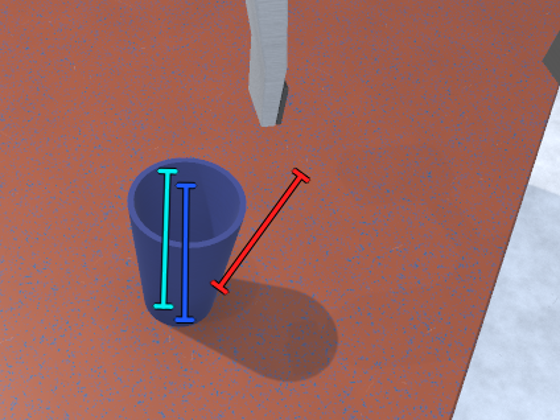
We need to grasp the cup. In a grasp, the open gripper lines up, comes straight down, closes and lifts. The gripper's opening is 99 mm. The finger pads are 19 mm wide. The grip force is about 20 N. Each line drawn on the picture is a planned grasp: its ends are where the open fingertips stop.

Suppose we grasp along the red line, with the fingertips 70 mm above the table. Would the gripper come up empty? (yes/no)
yes
